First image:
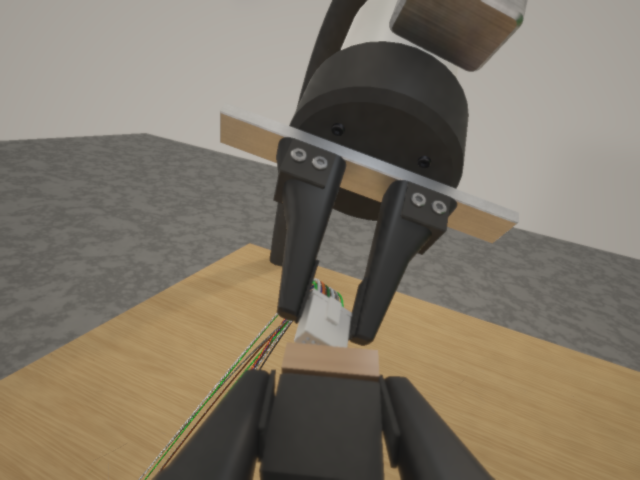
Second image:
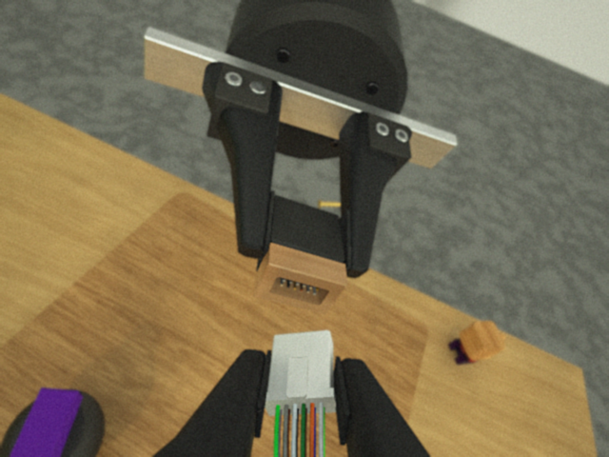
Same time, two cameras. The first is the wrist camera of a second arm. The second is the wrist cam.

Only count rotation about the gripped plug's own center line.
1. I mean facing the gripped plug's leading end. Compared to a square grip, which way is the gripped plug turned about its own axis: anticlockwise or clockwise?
clockwise

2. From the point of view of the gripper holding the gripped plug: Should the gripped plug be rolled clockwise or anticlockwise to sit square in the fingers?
clockwise

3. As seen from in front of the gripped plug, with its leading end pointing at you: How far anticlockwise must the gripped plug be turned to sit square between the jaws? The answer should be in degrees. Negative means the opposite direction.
+17

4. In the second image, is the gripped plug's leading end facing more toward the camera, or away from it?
away
